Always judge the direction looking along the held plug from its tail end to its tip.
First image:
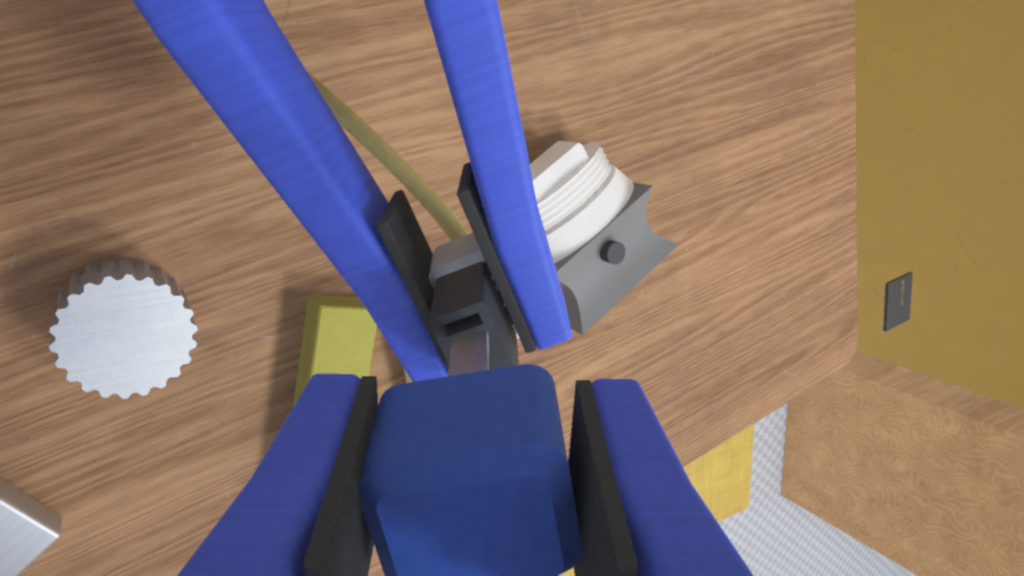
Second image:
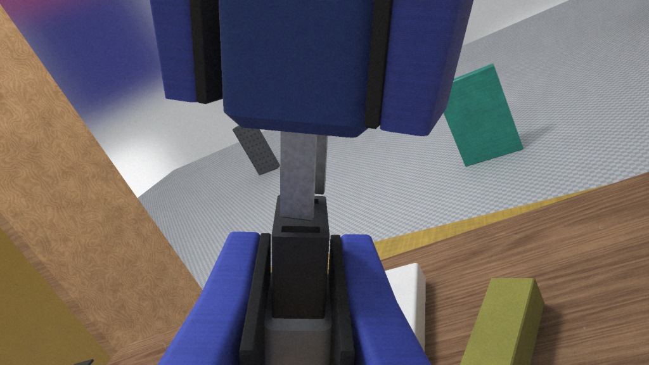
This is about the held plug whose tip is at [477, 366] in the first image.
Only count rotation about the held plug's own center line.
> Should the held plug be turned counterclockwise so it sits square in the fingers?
no
